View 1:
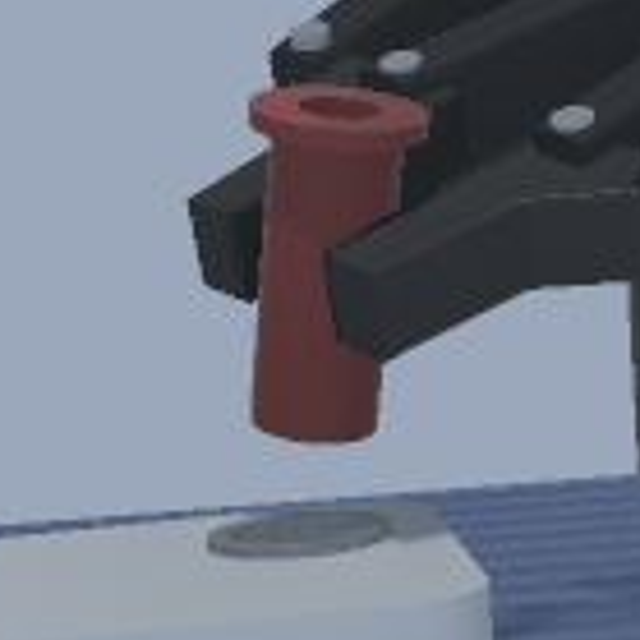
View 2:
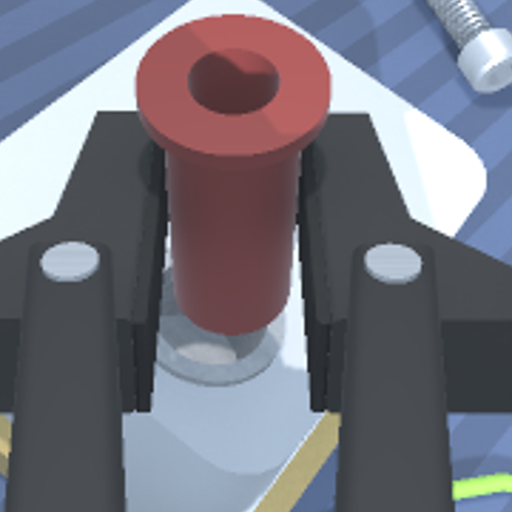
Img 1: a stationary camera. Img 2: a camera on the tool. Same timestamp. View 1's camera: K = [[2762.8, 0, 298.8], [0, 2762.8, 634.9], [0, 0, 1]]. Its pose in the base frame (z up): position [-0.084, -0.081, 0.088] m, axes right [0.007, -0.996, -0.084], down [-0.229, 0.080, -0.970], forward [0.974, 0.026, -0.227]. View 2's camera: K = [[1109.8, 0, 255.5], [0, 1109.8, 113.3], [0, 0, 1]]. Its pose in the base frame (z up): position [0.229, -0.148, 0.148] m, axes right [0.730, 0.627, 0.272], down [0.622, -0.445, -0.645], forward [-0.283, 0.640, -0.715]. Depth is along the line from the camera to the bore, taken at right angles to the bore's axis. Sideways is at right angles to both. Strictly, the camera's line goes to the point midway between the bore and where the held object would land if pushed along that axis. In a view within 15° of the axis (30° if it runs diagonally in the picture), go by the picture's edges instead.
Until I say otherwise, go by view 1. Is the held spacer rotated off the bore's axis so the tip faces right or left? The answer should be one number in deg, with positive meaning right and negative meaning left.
-9
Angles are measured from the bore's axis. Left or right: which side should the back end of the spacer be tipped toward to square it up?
Left
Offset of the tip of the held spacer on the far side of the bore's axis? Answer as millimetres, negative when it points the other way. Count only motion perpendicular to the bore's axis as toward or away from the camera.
+2
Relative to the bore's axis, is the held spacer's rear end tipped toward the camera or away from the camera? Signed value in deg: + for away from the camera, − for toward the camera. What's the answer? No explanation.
-12
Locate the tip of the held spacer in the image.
(313, 421)
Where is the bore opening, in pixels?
(299, 528)
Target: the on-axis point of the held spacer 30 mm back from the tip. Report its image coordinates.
(336, 140)
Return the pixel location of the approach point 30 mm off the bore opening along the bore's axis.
(274, 241)
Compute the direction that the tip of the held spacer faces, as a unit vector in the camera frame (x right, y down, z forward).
[-0.07, 0.91, 0.42]
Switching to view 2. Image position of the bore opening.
(209, 309)
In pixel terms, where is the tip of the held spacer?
(232, 284)
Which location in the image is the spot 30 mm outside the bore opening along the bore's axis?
(279, 159)
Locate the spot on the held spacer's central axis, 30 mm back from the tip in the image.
(233, 105)
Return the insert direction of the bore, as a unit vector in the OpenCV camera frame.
[-0.27, 0.64, 0.71]
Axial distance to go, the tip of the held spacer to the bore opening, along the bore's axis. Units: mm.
11 mm
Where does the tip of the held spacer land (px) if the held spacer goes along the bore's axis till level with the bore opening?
(209, 332)
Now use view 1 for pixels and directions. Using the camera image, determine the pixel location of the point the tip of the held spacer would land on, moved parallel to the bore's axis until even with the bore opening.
(322, 523)
